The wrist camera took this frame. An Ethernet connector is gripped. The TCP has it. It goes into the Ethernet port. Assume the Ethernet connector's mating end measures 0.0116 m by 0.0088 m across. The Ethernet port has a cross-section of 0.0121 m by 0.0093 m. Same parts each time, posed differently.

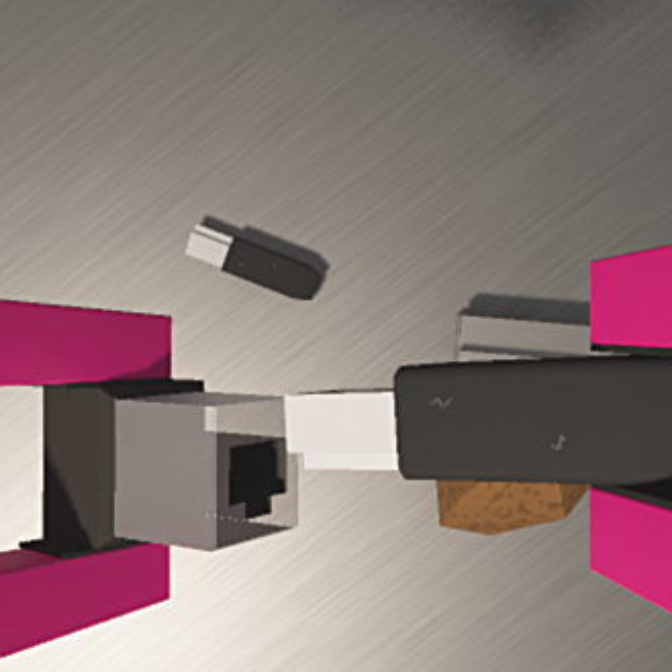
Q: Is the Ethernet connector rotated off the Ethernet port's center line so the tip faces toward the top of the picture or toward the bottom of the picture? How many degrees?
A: Down, 4°

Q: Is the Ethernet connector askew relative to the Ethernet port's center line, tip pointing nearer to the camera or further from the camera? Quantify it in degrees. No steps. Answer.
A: Further, 1°

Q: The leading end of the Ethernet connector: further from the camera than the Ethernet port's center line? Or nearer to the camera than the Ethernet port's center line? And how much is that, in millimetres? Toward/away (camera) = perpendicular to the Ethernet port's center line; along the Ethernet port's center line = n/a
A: Nearer, 1.3 mm
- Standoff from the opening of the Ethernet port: 8.1 mm

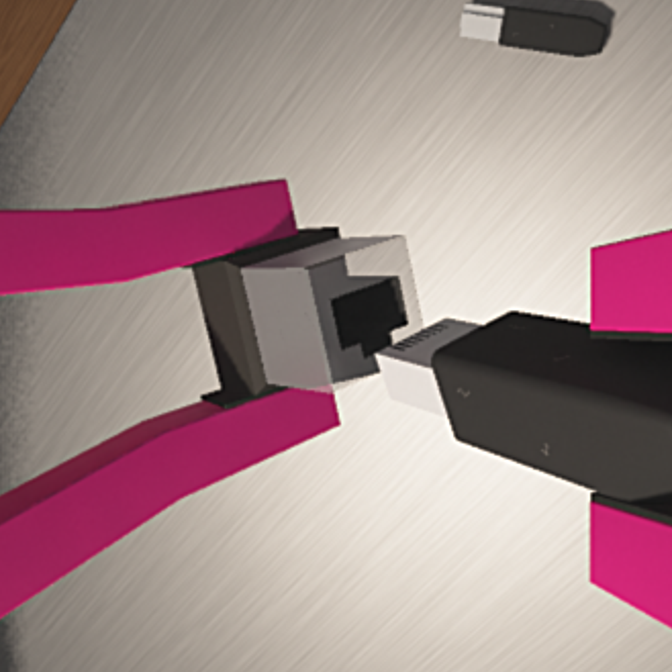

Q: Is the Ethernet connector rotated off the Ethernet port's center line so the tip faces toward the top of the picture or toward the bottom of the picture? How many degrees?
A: Up, 5°

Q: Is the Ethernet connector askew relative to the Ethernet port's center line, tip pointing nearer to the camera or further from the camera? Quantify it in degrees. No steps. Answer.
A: Further, 7°

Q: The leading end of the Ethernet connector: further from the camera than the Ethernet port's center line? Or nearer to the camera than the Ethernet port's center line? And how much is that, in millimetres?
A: Further, 3.3 mm
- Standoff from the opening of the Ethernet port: 6.4 mm
